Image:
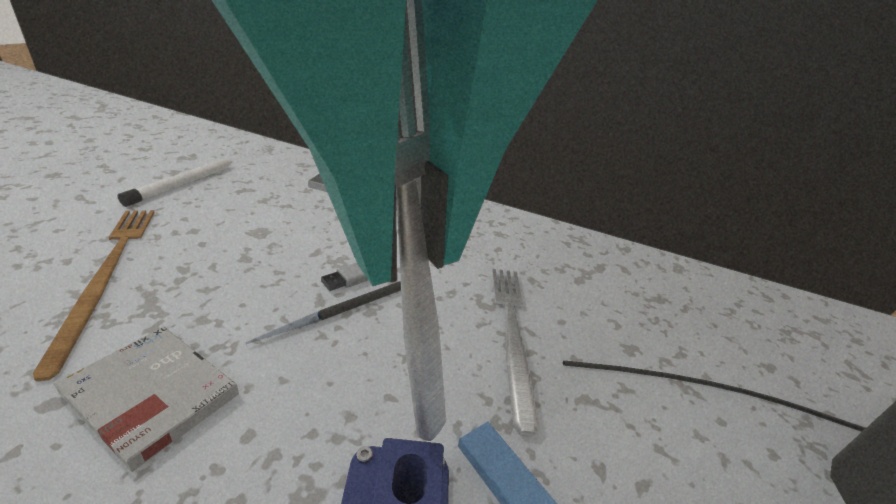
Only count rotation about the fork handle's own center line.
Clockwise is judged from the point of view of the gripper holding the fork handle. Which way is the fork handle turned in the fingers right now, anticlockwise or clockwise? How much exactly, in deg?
anticlockwise, 21°
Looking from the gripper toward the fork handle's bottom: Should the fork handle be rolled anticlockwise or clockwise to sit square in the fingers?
clockwise
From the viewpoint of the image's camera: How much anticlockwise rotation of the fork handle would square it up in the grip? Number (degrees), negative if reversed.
-21
